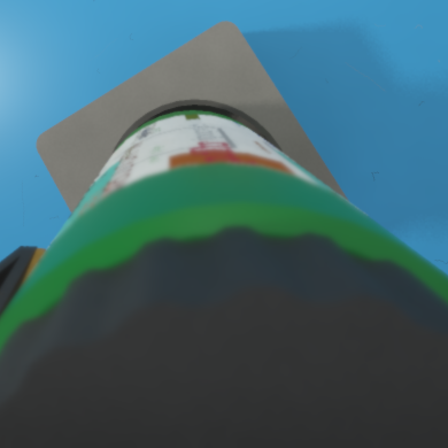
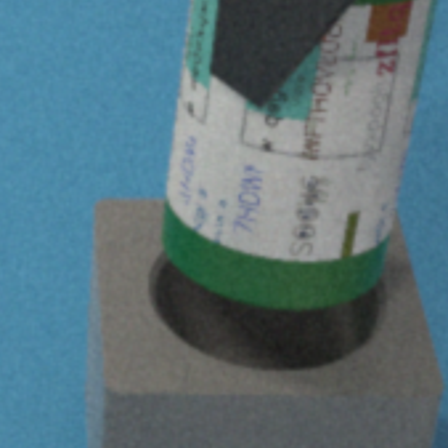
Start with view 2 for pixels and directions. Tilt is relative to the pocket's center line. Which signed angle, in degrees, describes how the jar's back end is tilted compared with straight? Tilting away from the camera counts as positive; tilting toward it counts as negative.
+8°
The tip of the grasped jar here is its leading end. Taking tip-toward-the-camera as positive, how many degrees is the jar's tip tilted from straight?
8 degrees
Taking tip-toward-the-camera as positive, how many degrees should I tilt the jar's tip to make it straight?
-8 degrees
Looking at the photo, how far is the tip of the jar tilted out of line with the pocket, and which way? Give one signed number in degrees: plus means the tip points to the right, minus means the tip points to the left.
-2°
